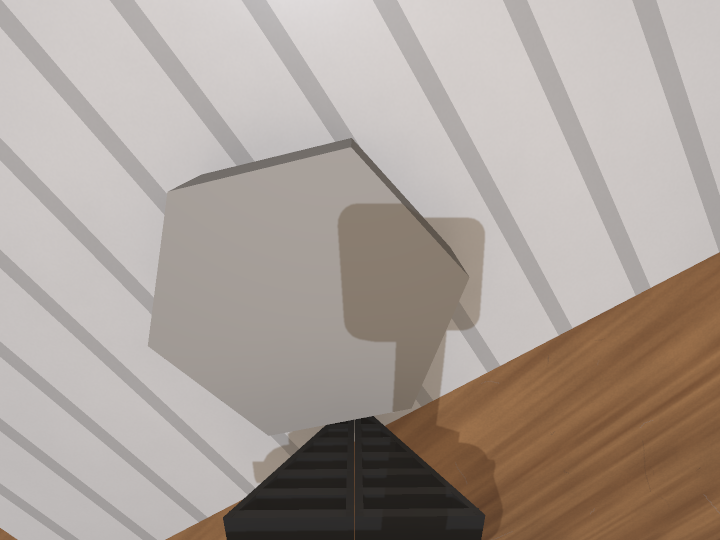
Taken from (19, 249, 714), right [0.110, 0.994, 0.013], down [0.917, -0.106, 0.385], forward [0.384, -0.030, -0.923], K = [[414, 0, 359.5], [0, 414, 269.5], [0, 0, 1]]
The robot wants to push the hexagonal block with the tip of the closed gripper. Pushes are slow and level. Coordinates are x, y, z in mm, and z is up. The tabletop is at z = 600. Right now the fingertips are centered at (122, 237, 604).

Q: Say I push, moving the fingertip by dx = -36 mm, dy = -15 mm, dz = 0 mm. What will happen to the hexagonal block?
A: It slides, and turns clockwise by about 15° (seen from above).
